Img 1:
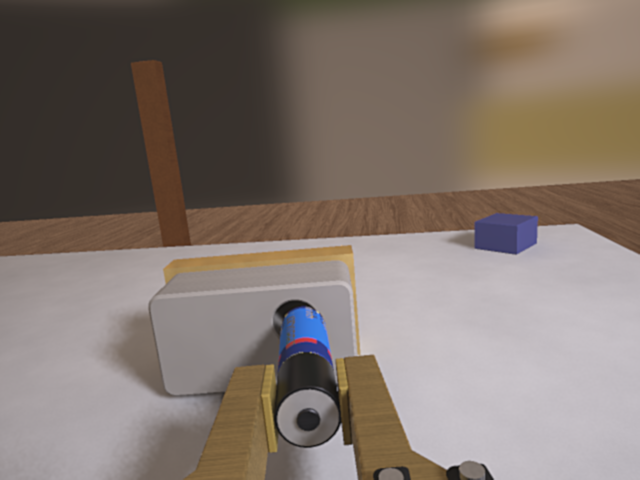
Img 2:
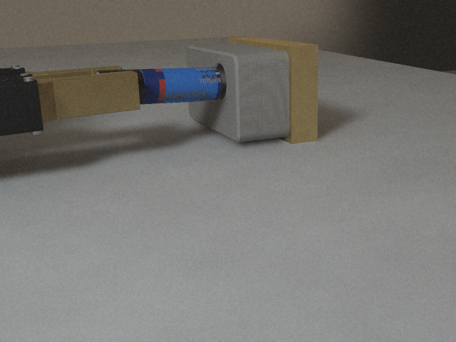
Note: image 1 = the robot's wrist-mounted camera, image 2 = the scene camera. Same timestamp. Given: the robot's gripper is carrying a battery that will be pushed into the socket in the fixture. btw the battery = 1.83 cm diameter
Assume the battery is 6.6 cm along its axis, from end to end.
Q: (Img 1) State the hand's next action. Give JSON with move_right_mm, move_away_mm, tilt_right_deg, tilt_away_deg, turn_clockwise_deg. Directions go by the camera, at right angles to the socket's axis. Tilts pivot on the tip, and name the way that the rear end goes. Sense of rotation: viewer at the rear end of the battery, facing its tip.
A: {"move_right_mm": -3.6, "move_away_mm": 0.0, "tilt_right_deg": -3, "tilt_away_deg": 4, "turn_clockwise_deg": 0}
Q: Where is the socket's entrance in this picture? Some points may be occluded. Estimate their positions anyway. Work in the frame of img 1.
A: (295, 322)
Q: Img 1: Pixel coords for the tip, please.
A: (303, 327)
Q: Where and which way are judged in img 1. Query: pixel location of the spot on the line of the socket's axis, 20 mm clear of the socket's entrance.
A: (291, 344)
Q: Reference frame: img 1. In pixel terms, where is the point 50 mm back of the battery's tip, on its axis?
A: (306, 389)
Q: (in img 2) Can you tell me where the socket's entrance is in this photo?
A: (219, 81)
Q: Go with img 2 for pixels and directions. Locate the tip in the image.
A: (215, 83)
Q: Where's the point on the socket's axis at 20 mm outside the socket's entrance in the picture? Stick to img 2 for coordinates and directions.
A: (185, 84)
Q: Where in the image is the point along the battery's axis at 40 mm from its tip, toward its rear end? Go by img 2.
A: (145, 86)
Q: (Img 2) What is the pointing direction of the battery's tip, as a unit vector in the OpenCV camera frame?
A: [0.90, -0.09, 0.42]
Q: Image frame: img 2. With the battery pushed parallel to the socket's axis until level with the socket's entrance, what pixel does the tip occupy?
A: (222, 83)
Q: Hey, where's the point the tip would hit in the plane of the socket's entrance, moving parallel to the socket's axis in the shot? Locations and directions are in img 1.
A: (303, 323)
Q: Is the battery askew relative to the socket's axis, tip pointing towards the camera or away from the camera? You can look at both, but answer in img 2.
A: Away
